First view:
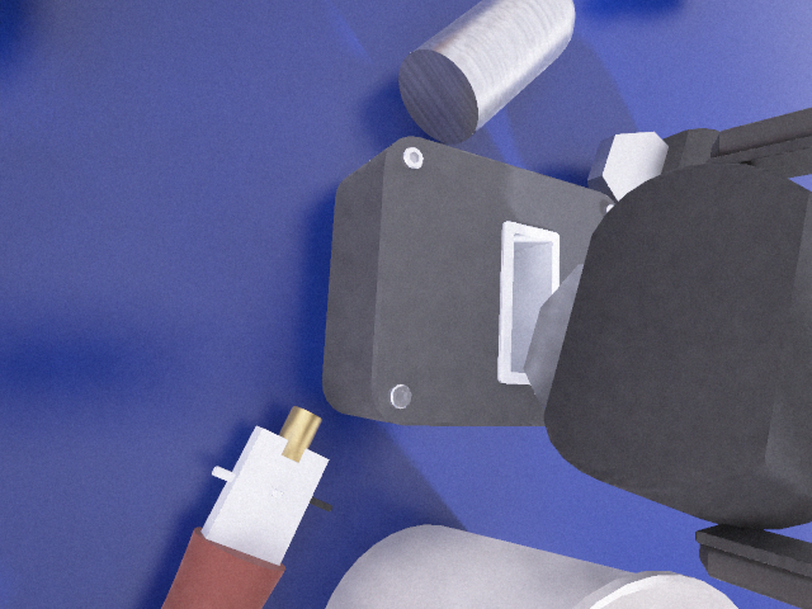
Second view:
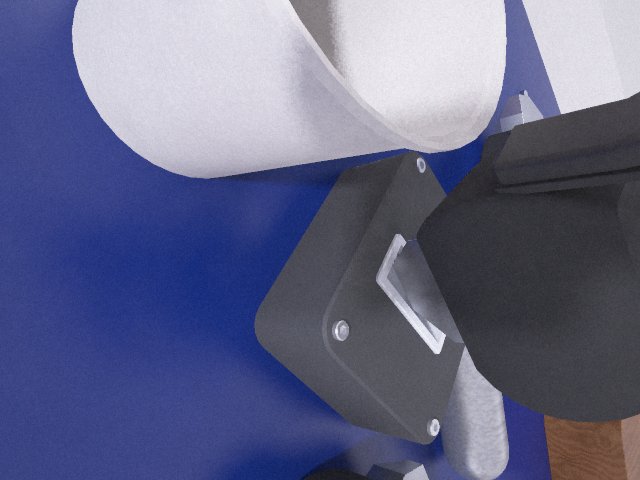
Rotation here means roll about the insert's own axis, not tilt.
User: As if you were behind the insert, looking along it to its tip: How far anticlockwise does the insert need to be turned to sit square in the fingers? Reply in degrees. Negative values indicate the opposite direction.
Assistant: 16
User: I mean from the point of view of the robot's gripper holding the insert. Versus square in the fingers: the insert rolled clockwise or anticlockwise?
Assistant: Clockwise
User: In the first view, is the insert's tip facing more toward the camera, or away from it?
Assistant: Away
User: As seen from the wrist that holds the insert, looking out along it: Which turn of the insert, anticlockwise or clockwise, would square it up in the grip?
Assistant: Anticlockwise
